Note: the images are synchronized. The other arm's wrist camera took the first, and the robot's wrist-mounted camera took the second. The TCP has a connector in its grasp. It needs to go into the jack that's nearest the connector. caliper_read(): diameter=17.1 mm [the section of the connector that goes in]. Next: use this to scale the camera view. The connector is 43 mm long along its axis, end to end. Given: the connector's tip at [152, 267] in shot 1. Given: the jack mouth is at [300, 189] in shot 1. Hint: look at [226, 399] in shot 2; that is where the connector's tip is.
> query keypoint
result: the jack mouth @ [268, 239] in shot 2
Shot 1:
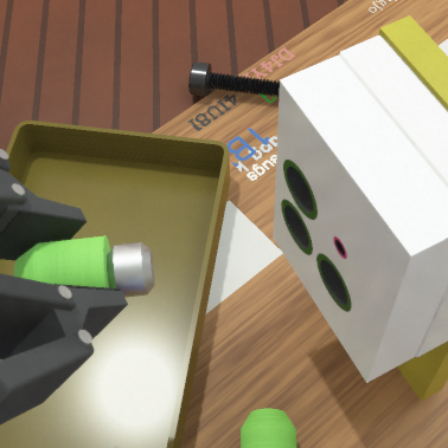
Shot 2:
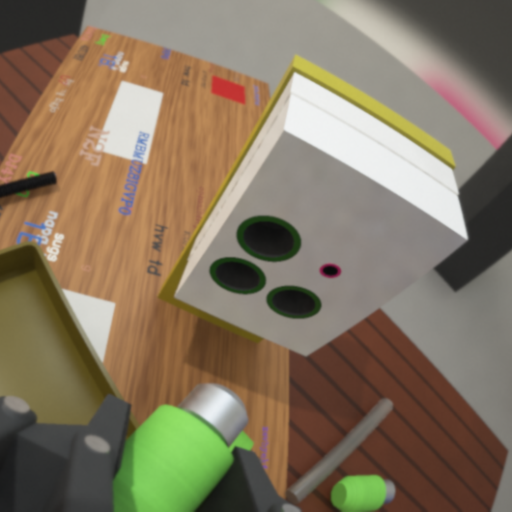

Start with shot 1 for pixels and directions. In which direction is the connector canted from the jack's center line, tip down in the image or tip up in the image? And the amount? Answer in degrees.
Down, 19 degrees

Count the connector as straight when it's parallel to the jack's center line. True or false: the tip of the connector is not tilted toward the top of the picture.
True

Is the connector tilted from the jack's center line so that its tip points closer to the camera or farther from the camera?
Closer

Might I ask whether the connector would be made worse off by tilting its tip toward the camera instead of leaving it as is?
Yes

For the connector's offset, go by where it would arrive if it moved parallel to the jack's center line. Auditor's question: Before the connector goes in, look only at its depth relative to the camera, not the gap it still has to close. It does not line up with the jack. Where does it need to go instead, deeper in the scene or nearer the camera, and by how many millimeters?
Nearer the camera, 2.3 mm

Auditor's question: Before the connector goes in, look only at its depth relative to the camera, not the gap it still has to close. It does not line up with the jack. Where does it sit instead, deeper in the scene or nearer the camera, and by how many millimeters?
Deeper in the scene, 2.3 mm

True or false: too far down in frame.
True

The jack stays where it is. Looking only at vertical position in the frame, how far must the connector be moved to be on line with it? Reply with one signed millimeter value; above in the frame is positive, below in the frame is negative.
+2.6 mm

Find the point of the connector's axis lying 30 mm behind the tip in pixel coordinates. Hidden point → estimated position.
[59, 277]

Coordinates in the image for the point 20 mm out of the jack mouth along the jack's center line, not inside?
[247, 214]

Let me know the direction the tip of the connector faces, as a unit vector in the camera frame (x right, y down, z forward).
[0.99, -0.11, 0.02]

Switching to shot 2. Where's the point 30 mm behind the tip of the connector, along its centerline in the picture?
[152, 483]

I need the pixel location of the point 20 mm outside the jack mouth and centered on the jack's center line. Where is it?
[257, 287]

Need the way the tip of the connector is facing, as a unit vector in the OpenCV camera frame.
[0.64, -0.48, 0.60]

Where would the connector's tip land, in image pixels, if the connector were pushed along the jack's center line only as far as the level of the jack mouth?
[267, 246]

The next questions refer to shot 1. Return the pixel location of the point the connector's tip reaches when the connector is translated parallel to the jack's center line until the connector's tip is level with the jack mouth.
[301, 197]

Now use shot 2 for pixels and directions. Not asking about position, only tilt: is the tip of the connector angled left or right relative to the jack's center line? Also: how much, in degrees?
Right, 20 degrees

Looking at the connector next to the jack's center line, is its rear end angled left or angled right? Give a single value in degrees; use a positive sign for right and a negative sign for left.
-20
